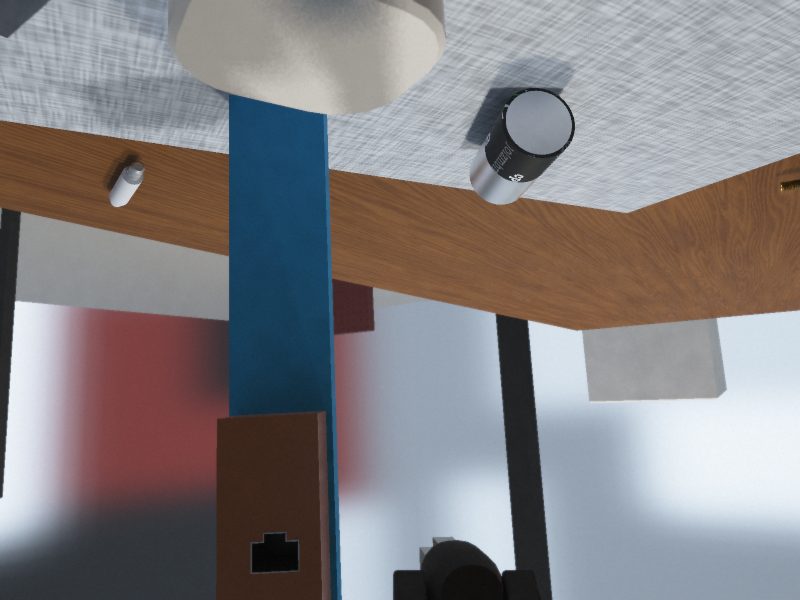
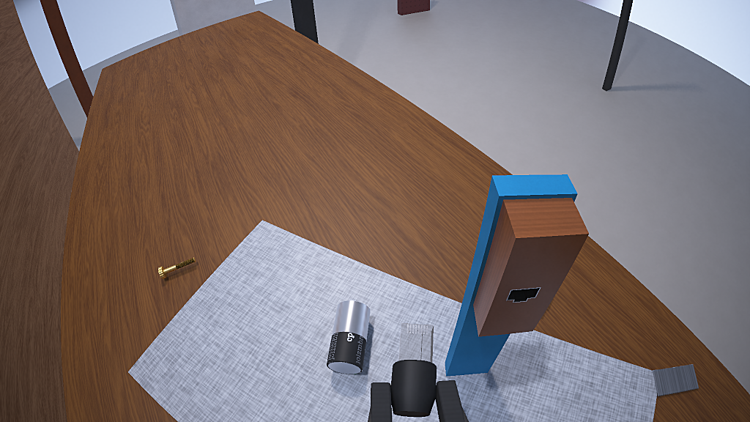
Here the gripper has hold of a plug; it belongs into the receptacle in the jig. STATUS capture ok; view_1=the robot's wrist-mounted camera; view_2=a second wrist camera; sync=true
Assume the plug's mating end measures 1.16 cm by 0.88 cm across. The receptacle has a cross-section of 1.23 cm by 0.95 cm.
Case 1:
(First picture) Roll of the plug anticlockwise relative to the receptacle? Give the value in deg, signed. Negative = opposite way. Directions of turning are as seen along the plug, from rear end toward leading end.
-3

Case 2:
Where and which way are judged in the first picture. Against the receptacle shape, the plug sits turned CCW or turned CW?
CW

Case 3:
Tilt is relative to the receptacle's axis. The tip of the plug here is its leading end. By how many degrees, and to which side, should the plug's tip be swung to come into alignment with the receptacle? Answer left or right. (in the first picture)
4 degrees, right

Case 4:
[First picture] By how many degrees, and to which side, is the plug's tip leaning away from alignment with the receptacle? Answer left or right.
4 degrees, left

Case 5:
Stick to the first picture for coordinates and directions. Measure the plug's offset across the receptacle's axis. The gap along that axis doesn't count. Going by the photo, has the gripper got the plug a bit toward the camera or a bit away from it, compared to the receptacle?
A bit toward the camera, 13 mm.

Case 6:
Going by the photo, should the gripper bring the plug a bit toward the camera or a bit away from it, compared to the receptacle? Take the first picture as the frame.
A bit away from the camera, 13 mm.

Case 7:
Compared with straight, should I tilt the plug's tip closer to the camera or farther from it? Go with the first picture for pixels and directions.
Closer to the camera.

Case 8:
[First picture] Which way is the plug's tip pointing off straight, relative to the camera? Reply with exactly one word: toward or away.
away

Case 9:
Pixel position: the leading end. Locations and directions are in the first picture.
(442, 560)

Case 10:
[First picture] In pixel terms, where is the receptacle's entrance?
(275, 556)

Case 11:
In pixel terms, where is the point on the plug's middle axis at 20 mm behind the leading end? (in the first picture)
(459, 581)

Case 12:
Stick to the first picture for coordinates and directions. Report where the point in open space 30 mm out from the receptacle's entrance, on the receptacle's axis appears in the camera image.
(244, 598)

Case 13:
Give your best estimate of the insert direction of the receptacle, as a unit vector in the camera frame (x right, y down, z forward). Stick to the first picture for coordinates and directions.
[0.00, 0.17, 0.99]

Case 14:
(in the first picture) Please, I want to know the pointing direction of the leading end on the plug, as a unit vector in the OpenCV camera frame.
[-0.10, 0.24, 0.97]

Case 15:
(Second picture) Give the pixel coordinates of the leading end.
(416, 327)

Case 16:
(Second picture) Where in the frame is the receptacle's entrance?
(523, 294)

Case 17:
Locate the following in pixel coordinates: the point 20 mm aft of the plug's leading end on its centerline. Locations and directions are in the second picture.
(413, 379)

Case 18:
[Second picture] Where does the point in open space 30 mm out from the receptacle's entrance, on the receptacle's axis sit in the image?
(540, 362)

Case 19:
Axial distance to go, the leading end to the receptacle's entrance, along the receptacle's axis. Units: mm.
11 mm

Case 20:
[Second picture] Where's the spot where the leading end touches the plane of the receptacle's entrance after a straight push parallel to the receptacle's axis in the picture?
(415, 301)

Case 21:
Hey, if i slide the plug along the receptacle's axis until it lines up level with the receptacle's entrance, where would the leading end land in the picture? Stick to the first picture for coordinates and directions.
(439, 547)

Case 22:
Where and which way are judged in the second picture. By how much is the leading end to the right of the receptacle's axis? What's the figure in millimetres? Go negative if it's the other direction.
-43

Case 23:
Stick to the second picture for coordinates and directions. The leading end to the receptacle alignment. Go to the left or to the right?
Right
